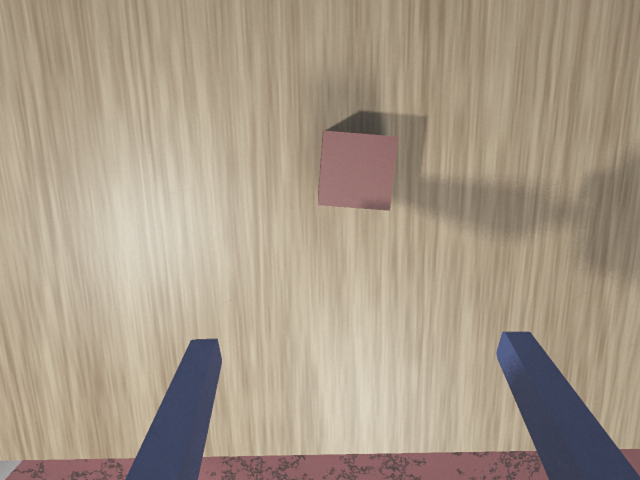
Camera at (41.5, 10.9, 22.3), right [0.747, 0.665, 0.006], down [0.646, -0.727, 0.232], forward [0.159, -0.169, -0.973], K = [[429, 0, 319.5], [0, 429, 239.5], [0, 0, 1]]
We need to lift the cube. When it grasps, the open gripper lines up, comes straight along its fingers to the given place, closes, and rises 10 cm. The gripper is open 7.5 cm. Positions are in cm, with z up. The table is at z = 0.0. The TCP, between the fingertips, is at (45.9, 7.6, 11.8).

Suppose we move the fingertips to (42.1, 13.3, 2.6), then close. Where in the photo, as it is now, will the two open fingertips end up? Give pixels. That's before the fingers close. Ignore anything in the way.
(278, 107) and (448, 103)

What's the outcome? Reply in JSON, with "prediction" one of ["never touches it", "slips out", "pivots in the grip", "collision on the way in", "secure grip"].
{"prediction": "never touches it"}
